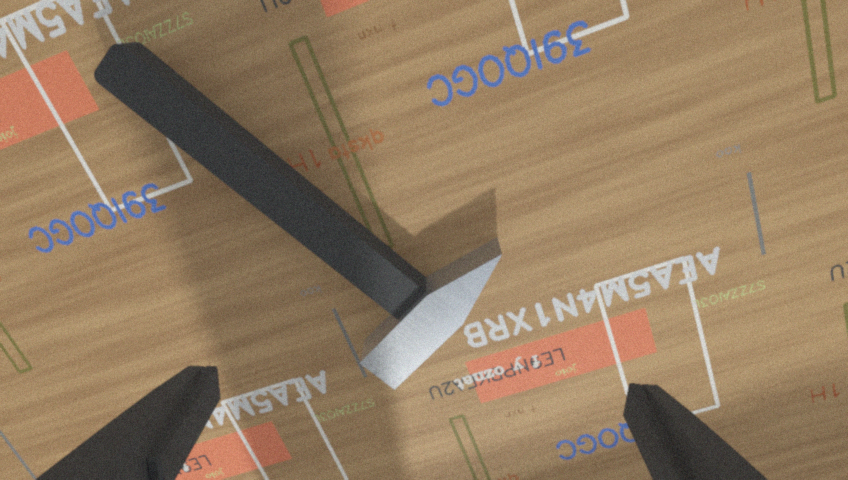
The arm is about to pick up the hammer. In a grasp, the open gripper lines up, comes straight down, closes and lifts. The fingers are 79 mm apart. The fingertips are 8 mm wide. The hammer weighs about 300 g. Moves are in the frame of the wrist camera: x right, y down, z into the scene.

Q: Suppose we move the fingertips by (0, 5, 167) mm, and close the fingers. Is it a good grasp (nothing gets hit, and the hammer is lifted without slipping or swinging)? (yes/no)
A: yes
